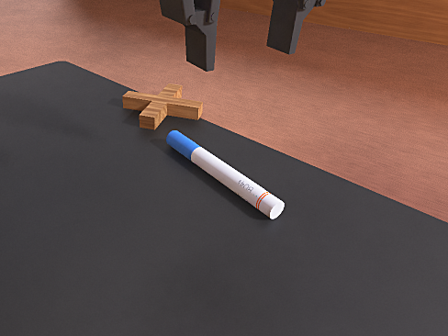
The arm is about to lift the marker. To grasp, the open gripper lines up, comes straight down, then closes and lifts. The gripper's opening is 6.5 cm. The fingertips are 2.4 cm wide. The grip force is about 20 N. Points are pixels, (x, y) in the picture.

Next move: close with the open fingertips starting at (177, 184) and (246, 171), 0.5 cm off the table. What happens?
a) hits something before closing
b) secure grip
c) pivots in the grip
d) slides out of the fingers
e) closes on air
b
